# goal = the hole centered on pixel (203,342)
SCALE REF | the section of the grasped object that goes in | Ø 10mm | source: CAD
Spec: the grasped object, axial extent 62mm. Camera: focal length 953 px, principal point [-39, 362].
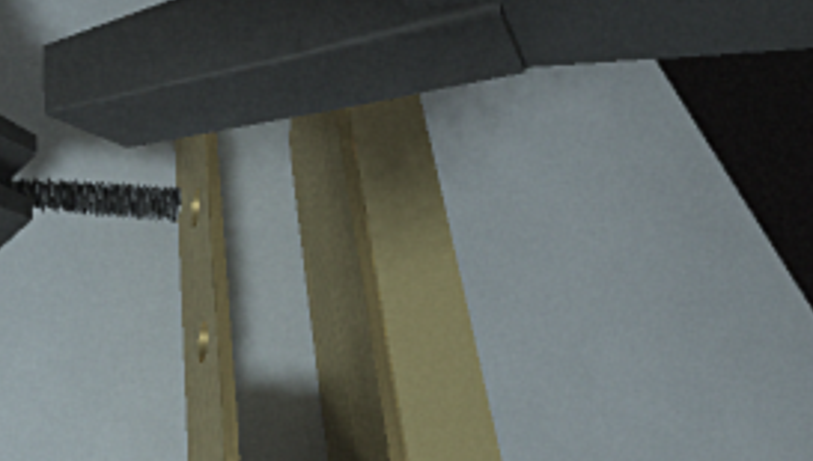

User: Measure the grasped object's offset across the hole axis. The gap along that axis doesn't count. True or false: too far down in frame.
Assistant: False
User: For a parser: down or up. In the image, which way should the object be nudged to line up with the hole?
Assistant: down
